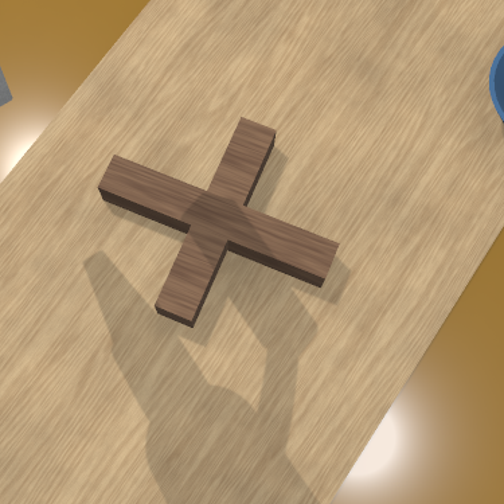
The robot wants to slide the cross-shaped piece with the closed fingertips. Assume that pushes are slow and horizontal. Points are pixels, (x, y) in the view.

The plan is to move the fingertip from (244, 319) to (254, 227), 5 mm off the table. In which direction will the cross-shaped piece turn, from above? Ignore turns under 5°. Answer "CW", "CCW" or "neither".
CCW
